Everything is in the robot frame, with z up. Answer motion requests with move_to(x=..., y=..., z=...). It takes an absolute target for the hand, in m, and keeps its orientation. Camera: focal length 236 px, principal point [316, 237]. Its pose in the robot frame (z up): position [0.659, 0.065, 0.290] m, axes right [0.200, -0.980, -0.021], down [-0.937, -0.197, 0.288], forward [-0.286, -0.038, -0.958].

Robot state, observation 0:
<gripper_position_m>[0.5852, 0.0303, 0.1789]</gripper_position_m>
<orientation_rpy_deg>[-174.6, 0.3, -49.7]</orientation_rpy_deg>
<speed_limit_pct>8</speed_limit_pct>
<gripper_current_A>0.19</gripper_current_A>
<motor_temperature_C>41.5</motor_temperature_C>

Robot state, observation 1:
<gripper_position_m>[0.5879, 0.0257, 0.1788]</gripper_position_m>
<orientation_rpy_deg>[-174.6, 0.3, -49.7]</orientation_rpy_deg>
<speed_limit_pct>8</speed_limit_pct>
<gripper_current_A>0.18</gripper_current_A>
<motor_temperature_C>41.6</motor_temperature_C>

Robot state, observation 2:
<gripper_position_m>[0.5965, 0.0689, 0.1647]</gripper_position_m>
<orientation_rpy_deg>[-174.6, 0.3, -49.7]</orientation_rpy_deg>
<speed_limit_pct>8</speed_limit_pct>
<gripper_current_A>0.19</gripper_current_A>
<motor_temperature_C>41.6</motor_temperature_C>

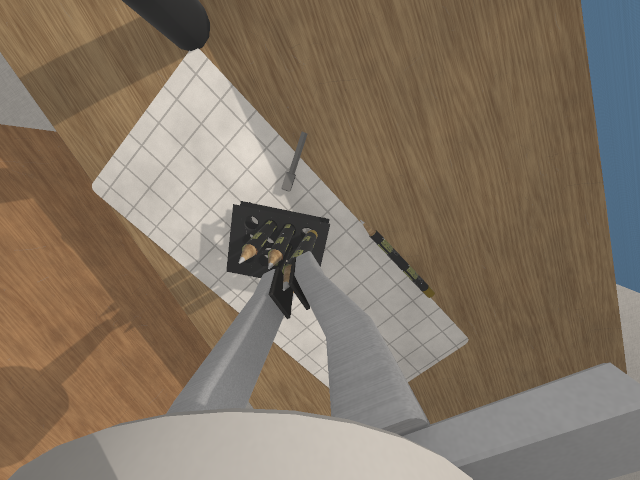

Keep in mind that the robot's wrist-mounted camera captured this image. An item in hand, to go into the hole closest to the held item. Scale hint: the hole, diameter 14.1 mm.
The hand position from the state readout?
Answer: [0.5965, 0.0689, 0.1647]

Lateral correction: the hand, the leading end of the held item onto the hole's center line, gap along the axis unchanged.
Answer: move_to(x=0.5956, y=0.0746, z=0.1647)
